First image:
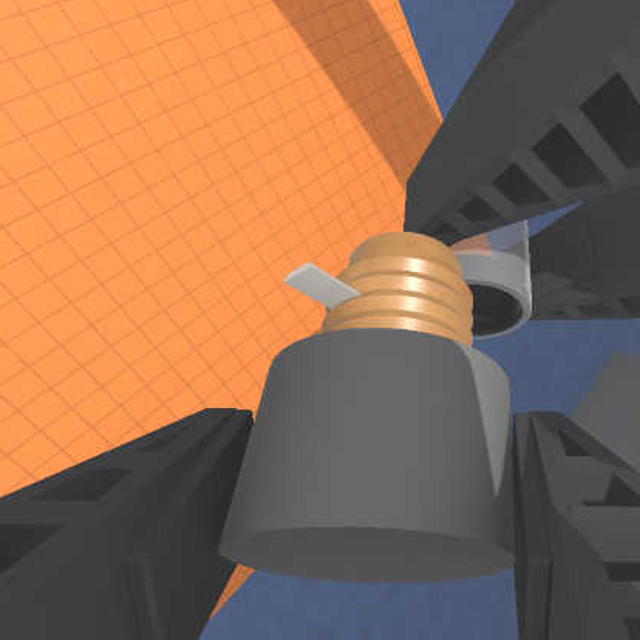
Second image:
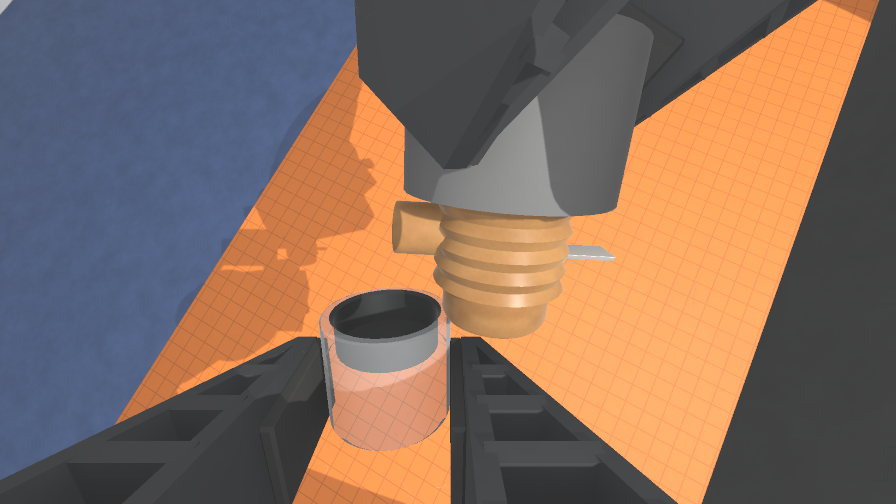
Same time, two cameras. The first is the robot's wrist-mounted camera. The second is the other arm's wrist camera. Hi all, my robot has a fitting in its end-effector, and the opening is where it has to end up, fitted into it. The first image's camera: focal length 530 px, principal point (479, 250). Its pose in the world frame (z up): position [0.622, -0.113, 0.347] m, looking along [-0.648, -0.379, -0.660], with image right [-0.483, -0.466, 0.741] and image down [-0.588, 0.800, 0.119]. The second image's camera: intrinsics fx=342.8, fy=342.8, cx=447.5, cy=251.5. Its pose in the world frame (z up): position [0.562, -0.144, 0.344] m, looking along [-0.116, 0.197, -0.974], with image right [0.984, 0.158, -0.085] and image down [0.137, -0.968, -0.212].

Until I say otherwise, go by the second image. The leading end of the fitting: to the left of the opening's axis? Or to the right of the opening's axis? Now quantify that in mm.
21.8 mm right
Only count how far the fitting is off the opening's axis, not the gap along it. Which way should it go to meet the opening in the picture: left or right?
Left
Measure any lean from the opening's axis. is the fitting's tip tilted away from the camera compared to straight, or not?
yes
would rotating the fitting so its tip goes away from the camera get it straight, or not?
no
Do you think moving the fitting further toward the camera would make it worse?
Yes
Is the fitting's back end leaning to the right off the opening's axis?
Yes
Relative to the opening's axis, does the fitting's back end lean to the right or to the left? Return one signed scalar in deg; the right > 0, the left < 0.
3
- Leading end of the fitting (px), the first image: (406, 266)
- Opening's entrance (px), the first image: (469, 312)
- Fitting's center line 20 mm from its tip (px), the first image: (394, 366)
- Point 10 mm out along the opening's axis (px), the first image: (468, 356)
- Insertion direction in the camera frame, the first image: [0.01, -0.81, 0.58]
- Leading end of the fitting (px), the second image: (492, 311)
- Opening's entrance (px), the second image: (386, 310)
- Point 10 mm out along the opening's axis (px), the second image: (384, 265)
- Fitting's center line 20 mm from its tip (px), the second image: (503, 214)
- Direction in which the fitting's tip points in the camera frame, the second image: [-0.06, 0.94, 0.32]
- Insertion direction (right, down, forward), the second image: [0.00, 0.96, 0.28]
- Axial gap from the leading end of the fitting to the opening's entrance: 1.1 mm
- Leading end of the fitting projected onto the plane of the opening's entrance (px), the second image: (492, 316)
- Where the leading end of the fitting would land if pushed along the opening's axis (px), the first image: (406, 261)
